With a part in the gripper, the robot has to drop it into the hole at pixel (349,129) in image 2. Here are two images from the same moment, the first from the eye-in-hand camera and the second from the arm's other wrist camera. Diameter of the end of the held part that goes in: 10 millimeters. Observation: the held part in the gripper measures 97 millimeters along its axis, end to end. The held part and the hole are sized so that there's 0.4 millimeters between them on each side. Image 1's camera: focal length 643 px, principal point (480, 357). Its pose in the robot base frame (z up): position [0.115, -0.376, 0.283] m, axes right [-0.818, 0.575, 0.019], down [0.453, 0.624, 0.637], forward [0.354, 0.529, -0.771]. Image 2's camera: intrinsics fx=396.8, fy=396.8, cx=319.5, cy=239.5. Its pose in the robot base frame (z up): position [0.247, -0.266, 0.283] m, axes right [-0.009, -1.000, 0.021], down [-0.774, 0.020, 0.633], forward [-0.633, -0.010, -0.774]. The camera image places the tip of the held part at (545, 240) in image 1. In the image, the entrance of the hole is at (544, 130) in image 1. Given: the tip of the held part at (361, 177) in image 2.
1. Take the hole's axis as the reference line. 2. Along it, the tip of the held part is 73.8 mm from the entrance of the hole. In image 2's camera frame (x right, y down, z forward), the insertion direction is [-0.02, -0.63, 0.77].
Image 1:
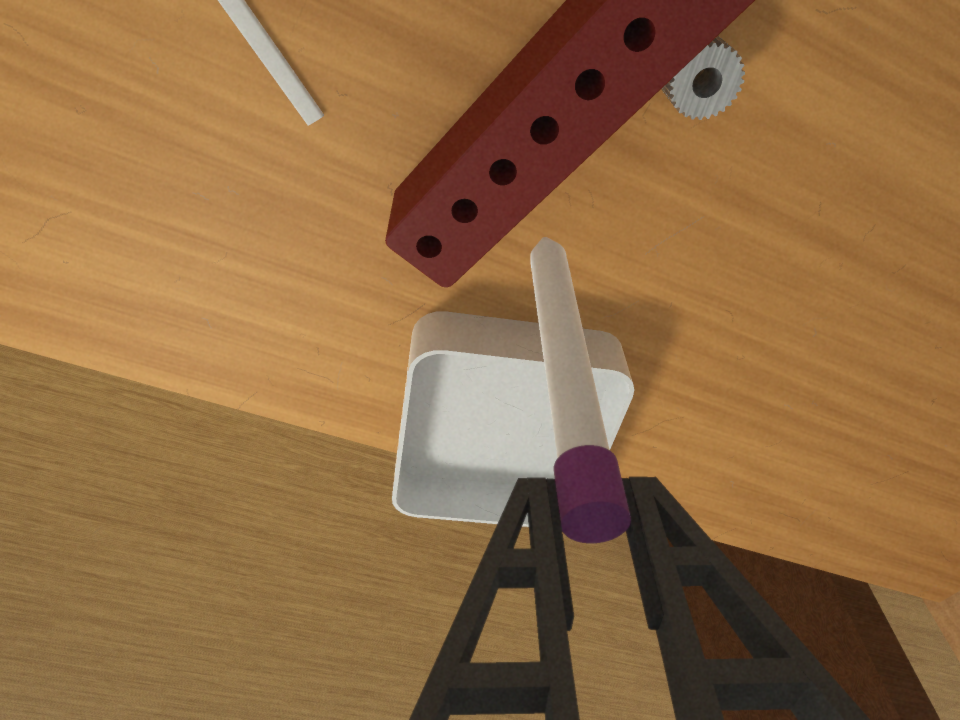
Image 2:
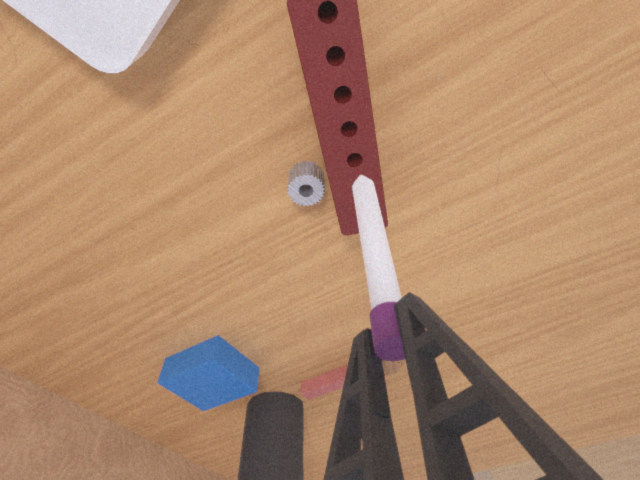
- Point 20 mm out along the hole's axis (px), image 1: (550, 151)
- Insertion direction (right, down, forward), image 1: [-0.02, -0.64, 0.77]
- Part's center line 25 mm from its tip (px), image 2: (367, 206)
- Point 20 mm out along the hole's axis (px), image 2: (351, 143)
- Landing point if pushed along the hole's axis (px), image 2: (349, 116)
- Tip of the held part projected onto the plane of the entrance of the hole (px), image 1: (526, 143)

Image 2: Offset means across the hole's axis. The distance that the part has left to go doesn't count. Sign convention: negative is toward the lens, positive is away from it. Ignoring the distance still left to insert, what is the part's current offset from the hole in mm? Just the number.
-8
